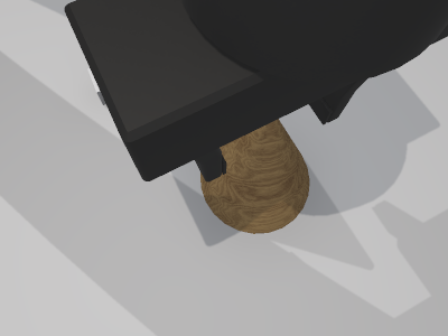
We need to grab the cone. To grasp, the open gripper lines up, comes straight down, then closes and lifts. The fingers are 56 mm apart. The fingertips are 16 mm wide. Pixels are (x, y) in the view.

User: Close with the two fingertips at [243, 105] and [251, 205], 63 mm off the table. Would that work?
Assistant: Yes.
